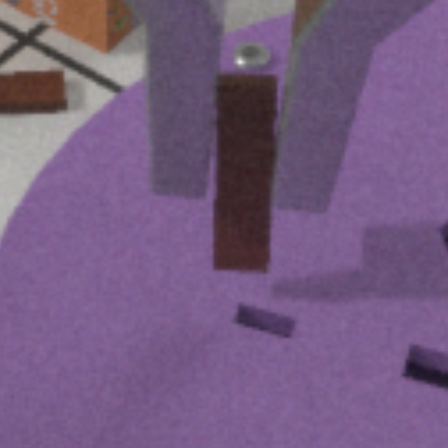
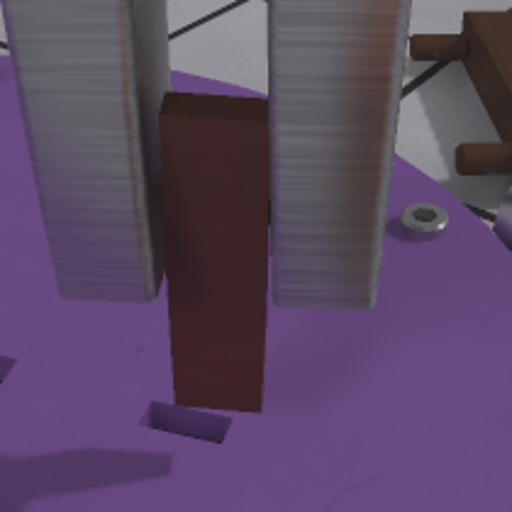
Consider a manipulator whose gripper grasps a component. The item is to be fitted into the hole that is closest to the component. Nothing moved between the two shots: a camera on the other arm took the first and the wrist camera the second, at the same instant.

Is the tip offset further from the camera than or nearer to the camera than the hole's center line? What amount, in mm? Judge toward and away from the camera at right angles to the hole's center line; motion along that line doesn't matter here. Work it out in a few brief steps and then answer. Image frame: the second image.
The second image: tip at (219, 397), hole at (185, 421)
The first image: tip at (241, 264), hole at (265, 320)
Let g be the gap along the axis, d the offset away from the second image's camera, and s the offset to the right in the second image
s ≈ 3.2 mm
In the second image it looks 1.8 mm out along the axis: 0.7 g + 0.71 d - 0.02 s = 1.8
In the first image it looks 7.0 mm out along the axis: 0.63 g - 0.76 d - 0.16 s = 7.0
Solving: g = 6.9 mm, d = -4.2 mm
Answer: 4.2 mm nearer

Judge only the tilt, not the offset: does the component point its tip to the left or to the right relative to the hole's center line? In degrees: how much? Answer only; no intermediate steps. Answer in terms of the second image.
1 degree left

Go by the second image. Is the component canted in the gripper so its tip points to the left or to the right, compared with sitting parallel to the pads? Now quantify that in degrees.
4 degrees left

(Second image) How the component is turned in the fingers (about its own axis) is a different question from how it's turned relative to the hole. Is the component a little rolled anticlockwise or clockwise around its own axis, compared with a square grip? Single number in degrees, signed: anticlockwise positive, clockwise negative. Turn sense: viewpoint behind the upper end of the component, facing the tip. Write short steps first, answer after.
Across its tip, its midline runs from (177, 393) to (263, 401)
Square in the fingers, that would run from (176, 393) to (263, 400)
So it's rolled about 0°
Answer: 0

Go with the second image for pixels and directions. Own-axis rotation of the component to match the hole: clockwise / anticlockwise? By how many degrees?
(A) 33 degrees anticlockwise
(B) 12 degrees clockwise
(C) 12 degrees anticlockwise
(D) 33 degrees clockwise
B

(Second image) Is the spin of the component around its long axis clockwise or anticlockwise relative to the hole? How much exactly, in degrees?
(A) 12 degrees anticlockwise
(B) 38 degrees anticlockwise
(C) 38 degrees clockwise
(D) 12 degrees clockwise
A

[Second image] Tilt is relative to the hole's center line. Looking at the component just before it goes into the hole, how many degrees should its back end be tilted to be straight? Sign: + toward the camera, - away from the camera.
-8°
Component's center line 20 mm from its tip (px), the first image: (245, 145)
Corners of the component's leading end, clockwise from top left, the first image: (214, 255), (269, 260), (268, 273), (212, 269)
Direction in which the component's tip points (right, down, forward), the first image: [0.03, 0.81, 0.58]
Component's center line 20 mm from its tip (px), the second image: (217, 222)
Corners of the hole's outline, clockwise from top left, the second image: (151, 400), (233, 418), (221, 444), (137, 424)
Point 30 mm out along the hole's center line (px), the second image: (163, 138)
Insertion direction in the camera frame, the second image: [-0.03, 0.87, 0.49]
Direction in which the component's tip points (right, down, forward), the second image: [-0.08, 0.80, 0.60]
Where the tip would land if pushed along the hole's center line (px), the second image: (223, 451)
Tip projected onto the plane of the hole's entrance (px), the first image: (238, 297)

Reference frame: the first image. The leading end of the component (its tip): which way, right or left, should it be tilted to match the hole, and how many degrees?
Left, 3°
